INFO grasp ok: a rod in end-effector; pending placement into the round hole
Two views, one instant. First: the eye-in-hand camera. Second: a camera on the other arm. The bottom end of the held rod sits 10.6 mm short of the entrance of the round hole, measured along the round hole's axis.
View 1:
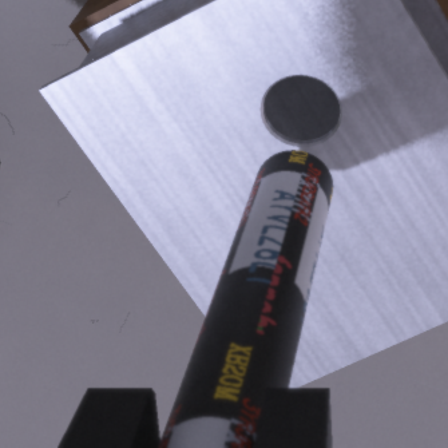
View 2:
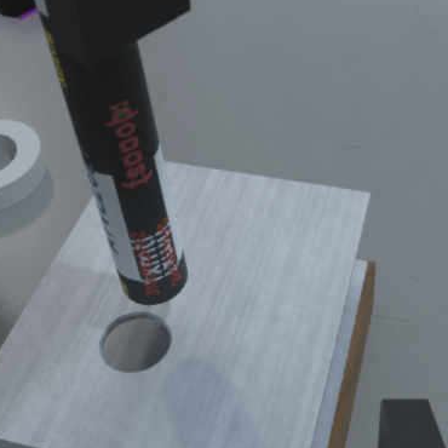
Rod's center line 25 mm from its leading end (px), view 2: (131, 189)
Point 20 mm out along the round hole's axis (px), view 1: (285, 175)
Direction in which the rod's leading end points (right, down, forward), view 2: [0.09, 0.77, 0.63]
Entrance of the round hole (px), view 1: (301, 111)
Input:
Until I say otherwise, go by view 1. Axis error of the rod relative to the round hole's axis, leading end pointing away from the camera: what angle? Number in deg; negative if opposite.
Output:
+4
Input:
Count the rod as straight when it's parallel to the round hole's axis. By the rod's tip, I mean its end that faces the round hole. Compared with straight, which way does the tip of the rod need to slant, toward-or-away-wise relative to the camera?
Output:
Toward the camera
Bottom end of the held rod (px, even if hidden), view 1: (295, 180)
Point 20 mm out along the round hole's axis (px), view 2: (120, 269)
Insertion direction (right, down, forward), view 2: [0.05, 0.81, 0.58]
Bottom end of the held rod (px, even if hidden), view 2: (155, 281)
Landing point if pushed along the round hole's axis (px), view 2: (162, 318)
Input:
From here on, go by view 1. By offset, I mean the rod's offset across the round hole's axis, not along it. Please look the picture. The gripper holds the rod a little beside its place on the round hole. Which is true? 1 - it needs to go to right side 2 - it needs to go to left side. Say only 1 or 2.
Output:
2
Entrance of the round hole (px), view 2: (135, 341)
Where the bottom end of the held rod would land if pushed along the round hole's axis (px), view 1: (303, 146)
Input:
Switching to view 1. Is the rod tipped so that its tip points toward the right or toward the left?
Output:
Its tip points toward the right.
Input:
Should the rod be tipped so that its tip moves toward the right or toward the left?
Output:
Its tip should move toward the left.
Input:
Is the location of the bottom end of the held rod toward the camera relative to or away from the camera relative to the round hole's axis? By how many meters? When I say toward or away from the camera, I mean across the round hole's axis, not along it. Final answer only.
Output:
Away, 0.0066 m
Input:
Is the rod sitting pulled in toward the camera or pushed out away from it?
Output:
Pushed out away from the camera, 6.6 mm.
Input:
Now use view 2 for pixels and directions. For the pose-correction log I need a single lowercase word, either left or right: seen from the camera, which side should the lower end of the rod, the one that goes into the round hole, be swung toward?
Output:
left
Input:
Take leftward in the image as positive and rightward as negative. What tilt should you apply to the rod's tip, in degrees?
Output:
3°
